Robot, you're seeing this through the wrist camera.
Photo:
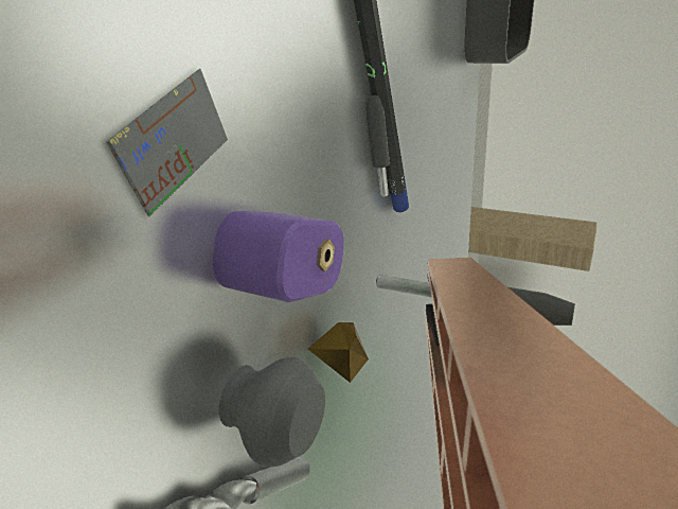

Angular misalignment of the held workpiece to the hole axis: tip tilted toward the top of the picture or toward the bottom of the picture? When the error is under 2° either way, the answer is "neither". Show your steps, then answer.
Tip at (377, 280)
50 mm back along its center line: (567, 313)
If it were straight, that would be at (566, 318)
The difference has a component of 5.1 px toward the top of the picture
At about 4.09 px/mm, that's 5.1 / 4.09 = 1.2 mm
Its tail end leans asin(1.2 / 50) = 1° that way, so its tip points toward the bottom of the picture
Answer: neither

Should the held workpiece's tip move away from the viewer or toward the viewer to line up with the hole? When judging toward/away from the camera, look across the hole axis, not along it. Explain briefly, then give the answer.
Tip at (377, 280), hole at (327, 255)
Gap along the axis ≈ 21.8 mm
Pushed straight in, it lands at (311, 267)
Its miss has a component of 13.7 px toward the viewer
Scale that way ≈ 1.45 px/mm
Offset = 13.7 / 1.45 = 9.4 mm
Answer: away
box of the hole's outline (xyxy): [324, 248, 330, 262]
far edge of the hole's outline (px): (330, 256)
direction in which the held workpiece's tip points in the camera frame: [-0.90, -0.14, 0.42]
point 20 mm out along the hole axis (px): (385, 266)
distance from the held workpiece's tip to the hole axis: 10.5 mm
